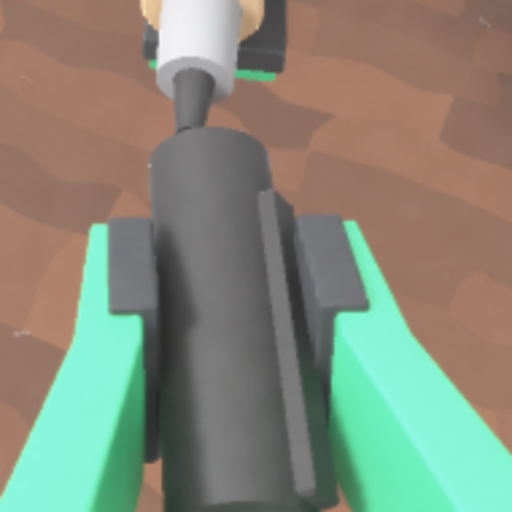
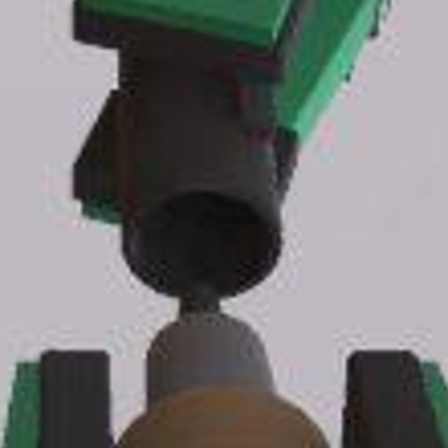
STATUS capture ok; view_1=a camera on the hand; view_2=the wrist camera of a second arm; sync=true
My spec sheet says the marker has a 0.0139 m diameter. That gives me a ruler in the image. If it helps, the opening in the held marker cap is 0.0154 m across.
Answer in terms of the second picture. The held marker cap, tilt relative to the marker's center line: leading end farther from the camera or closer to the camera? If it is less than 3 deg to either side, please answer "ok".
farther
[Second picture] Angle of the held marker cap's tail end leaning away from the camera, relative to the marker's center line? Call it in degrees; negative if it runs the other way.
-8
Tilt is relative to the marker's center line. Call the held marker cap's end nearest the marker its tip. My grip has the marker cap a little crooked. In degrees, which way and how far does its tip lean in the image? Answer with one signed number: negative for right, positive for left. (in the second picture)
2°
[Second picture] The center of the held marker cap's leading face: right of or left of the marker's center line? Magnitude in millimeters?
right, 1.2 mm
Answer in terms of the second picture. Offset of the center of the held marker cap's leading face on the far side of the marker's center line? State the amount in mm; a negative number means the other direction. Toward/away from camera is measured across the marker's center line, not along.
-3.2
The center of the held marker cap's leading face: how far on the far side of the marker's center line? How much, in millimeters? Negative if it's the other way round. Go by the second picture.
-3.2
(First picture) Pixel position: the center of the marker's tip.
[189, 135]
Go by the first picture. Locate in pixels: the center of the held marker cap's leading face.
[208, 162]
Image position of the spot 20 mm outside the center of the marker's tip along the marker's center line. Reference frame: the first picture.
[177, 253]
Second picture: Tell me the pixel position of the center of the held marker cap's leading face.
[202, 244]
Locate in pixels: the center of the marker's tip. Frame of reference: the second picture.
[198, 298]
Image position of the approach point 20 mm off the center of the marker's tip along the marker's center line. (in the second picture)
[184, 194]
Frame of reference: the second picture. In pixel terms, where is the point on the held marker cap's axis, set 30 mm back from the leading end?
[189, 75]
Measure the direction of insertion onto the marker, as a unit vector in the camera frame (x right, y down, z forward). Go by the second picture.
[-0.01, 0.36, -0.93]
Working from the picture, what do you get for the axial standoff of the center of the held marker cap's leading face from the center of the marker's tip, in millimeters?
5.0 mm
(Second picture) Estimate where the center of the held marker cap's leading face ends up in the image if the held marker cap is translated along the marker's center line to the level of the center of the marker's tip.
[206, 272]
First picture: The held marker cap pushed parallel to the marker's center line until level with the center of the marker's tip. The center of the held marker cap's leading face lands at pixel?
[211, 134]
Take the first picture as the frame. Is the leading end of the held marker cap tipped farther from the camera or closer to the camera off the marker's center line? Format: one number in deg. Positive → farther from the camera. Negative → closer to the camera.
+1
